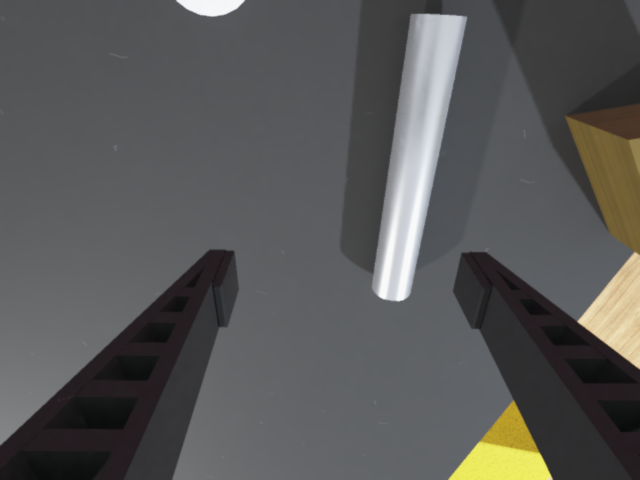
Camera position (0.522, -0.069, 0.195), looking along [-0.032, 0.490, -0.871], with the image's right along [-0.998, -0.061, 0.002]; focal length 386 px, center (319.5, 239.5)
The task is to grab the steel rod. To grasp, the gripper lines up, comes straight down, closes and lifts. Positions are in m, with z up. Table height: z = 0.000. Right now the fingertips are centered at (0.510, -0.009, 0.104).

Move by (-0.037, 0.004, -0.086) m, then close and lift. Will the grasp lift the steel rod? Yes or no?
No
